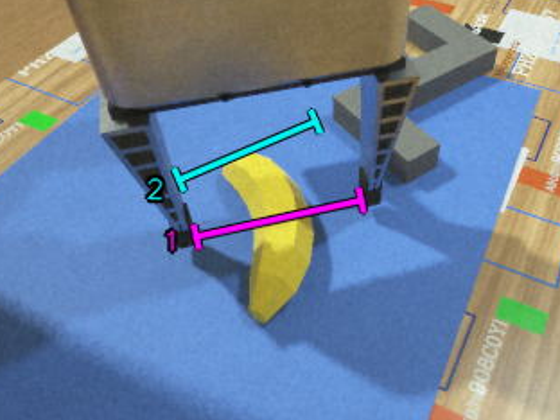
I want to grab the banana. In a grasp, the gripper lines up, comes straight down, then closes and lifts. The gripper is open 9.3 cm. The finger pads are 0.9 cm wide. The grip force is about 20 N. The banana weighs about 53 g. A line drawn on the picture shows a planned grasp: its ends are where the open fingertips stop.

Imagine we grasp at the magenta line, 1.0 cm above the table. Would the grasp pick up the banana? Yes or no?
Yes
